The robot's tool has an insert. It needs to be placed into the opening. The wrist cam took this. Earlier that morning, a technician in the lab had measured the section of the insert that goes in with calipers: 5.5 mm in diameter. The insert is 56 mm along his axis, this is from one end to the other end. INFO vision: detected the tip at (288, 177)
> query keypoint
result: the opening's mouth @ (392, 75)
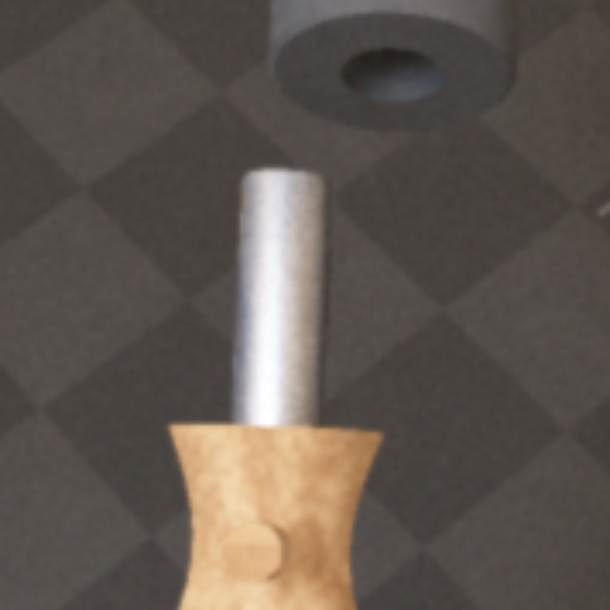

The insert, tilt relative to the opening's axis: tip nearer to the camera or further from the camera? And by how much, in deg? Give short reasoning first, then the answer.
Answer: If it were straight, the insert would be seen about 63° from end-on
It's seen about 80° from end-on
Its back end leans 80 - 63 = 17° further from the camera, so its tip points nearer to the camera
=> 17 degrees nearer
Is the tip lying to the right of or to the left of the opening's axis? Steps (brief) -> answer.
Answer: Tip at (288, 177), opening at (392, 75)
Gap along the axis ≈ 6.3 mm
Pushed straight in, it lands at (293, 86)
Its miss has a component of 97.9 px to the left
Scale that way ≈ 16.49 px/mm
Offset = 97.9 / 16.49 = 5.9 mm
=> left
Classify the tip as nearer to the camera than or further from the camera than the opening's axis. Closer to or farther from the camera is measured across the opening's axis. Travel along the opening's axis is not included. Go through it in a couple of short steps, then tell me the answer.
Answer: Tip at (288, 177), opening at (392, 75)
Gap along the axis ≈ 6.3 mm
Pushed straight in, it lands at (293, 86)
Its miss has a component of 16.7 px further from the camera
Scale that way ≈ 8.28 px/mm
Offset = 16.7 / 8.28 = 2.0 mm
=> further
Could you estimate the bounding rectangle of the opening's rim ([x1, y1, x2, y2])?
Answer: [340, 48, 443, 101]
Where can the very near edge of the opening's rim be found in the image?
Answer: (394, 48)
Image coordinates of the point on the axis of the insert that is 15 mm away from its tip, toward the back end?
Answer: (277, 428)
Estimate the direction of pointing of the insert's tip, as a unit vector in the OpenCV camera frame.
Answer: [0.03, -0.99, 0.10]
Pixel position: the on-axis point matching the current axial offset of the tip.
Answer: (389, 167)
